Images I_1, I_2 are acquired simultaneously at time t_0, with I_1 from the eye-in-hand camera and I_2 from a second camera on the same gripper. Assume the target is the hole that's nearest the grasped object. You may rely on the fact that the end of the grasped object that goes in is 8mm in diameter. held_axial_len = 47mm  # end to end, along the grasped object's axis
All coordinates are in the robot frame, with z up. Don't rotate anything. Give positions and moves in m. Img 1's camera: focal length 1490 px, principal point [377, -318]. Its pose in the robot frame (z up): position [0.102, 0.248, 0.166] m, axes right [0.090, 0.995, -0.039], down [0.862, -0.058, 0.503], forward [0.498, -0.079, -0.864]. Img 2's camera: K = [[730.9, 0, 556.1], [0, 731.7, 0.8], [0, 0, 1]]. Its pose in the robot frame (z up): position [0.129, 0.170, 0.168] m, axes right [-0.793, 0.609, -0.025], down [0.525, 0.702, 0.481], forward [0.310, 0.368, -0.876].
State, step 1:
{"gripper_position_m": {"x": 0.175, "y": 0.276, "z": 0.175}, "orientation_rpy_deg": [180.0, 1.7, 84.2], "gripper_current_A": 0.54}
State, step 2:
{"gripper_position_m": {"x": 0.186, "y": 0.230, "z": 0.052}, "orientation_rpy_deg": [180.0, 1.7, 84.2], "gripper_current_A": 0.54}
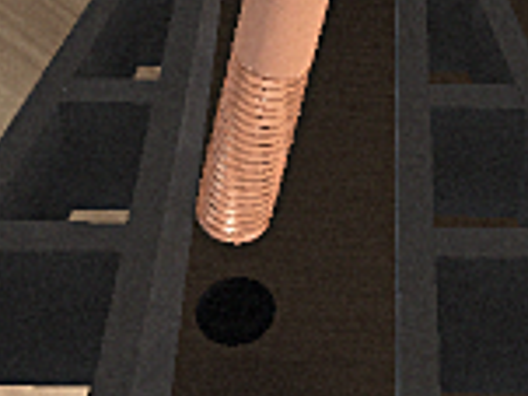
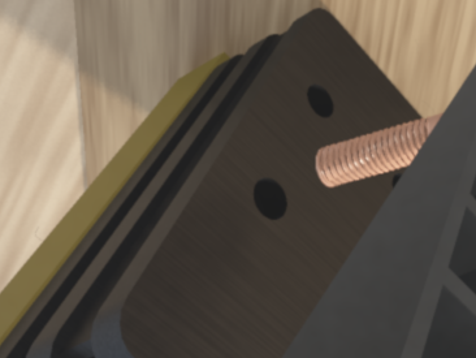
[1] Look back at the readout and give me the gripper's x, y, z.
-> {"x": 0.186, "y": 0.230, "z": 0.052}
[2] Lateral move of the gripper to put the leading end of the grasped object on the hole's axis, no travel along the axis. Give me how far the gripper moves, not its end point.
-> {"x": 0.000, "y": 0.000, "z": 0.001}
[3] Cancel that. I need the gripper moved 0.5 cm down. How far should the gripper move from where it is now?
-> {"x": 0.000, "y": 0.000, "z": -0.005}
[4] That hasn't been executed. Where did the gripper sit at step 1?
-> {"x": 0.175, "y": 0.276, "z": 0.175}
